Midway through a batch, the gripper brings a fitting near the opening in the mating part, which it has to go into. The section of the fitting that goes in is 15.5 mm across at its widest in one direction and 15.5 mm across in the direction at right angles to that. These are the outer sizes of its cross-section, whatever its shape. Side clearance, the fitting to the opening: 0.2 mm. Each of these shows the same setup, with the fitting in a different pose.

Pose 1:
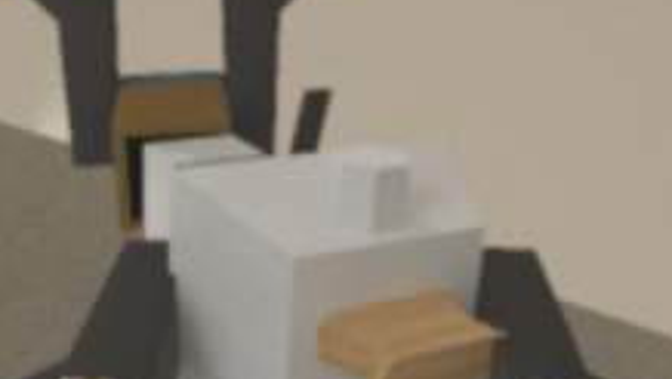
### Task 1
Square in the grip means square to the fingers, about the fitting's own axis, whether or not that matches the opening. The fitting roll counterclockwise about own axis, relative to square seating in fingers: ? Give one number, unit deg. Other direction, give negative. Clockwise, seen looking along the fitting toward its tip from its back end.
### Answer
-3

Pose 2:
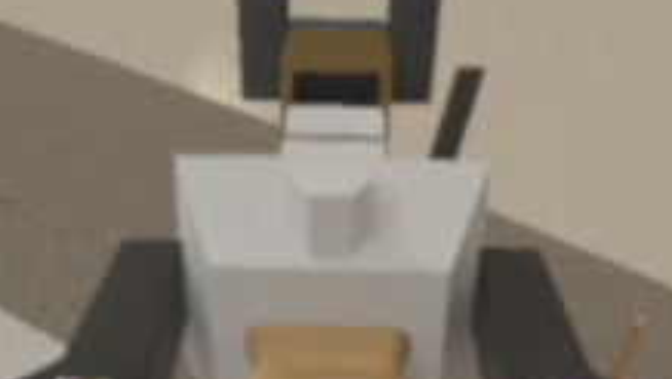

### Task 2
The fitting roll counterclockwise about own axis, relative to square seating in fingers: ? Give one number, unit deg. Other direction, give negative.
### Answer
0

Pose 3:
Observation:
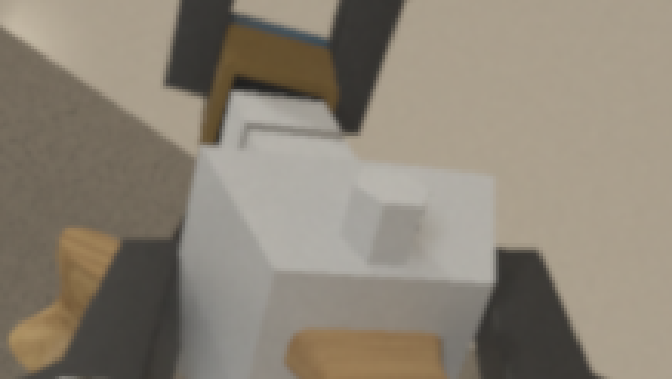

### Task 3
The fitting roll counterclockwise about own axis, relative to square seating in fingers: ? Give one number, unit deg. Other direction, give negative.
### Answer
-13

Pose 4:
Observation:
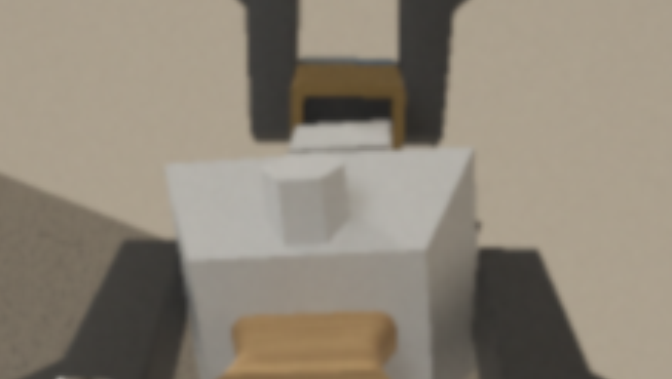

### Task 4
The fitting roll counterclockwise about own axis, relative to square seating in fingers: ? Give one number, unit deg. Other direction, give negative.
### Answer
6

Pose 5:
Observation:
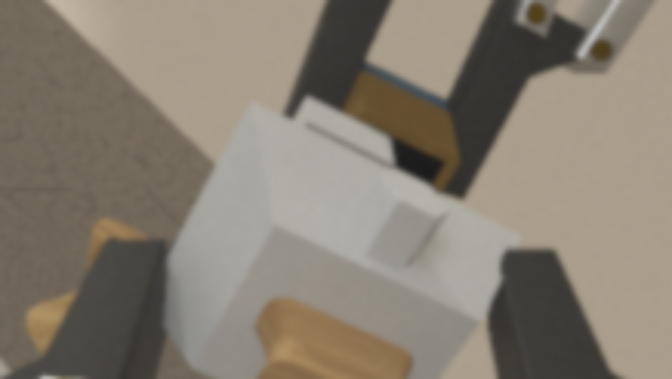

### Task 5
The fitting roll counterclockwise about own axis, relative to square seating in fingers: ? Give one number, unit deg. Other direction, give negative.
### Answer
-28

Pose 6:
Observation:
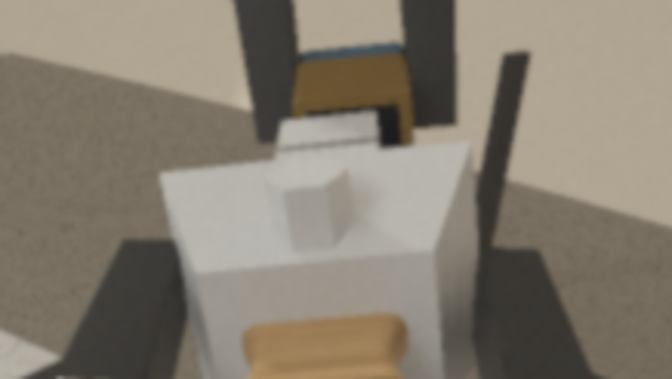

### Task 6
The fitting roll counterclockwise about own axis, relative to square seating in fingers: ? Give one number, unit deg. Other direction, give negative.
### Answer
8

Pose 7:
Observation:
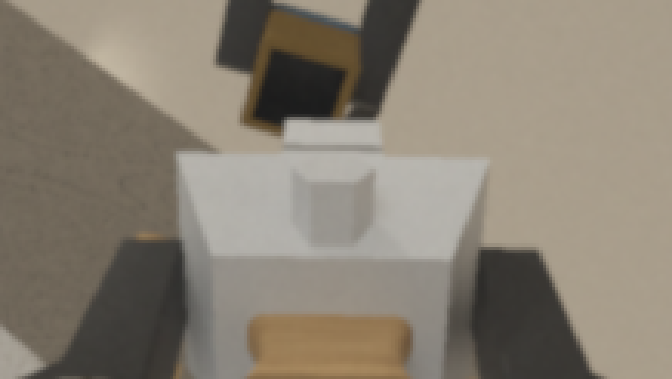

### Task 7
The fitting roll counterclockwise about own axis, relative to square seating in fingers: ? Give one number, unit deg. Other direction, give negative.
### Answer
0
